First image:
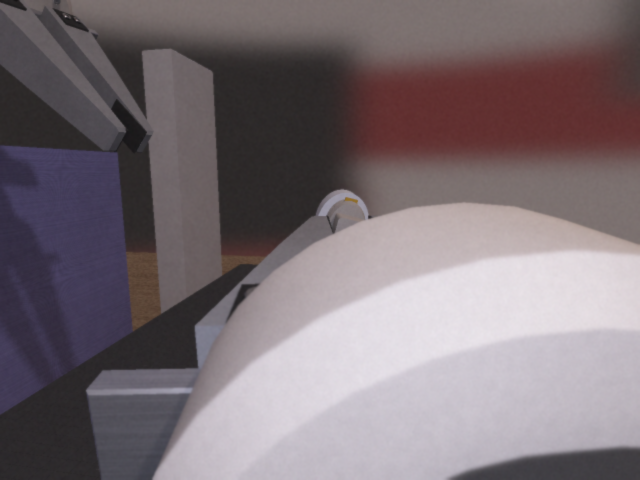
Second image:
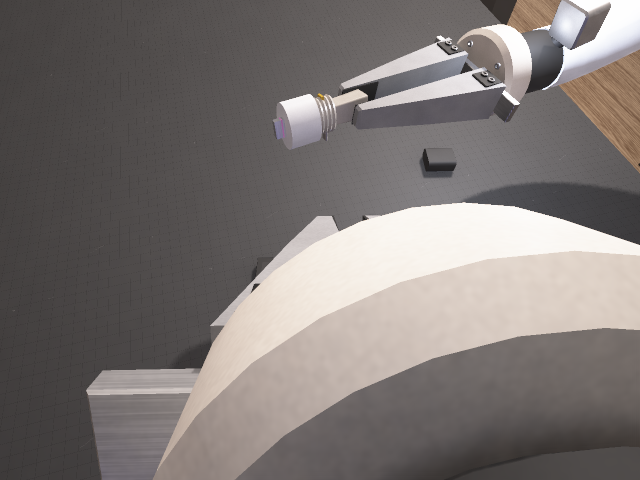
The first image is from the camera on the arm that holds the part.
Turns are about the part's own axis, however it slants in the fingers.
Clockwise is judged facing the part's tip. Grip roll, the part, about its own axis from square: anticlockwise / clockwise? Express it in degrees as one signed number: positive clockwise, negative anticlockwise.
-15
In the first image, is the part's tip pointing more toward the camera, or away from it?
Away
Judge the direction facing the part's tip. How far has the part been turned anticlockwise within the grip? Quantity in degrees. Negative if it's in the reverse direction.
15
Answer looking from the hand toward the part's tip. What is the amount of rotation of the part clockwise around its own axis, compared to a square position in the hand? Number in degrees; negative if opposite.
15
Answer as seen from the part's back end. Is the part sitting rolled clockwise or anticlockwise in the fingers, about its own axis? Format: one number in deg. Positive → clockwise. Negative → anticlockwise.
15
